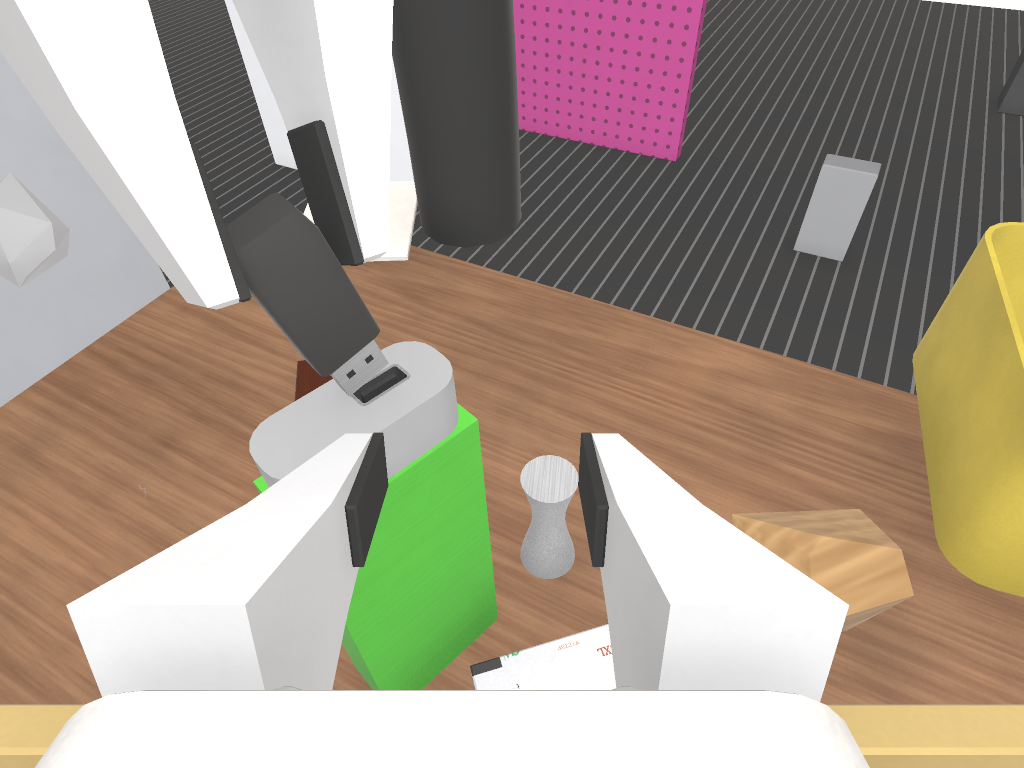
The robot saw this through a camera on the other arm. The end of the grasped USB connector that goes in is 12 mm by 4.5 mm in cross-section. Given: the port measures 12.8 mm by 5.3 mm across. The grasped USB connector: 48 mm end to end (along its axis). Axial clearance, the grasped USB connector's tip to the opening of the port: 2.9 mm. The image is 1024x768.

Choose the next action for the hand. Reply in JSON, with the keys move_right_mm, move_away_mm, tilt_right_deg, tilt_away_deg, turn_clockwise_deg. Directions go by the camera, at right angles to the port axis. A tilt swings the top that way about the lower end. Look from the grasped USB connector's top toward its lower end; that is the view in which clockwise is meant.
{"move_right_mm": 2.9, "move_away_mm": -1.2, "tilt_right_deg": 13, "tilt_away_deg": 7, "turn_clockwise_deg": -2}

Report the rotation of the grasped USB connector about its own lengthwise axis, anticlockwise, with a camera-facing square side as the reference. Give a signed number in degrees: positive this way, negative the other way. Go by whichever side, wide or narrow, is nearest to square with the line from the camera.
8
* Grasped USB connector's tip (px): (364, 375)
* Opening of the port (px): (380, 384)
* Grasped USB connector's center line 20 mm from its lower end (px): (327, 322)
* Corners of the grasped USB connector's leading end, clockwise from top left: (339, 386), (378, 354), (389, 363), (349, 397)
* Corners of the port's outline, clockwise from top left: (351, 392), (395, 365), (408, 376), (364, 404)
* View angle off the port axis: 46 degrees
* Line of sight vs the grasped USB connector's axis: 42 degrees
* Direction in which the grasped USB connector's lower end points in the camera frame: [0.21, 0.53, 0.82]
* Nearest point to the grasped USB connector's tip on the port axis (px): (377, 375)
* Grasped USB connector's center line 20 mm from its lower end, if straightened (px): (346, 308)
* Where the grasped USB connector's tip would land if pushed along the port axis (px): (367, 383)
